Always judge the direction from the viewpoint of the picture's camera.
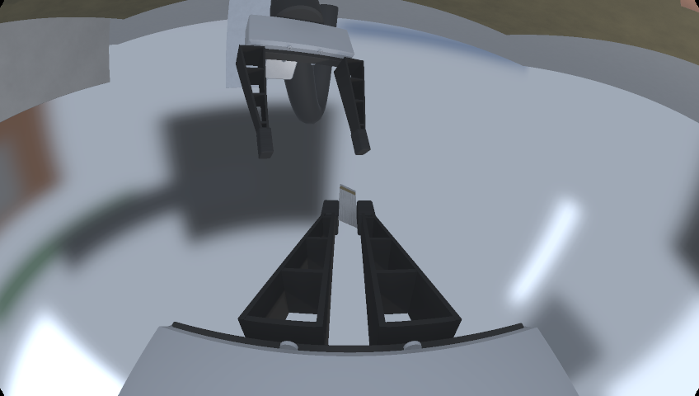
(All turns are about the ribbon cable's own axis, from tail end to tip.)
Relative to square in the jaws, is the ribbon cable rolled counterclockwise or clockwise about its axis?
Clockwise
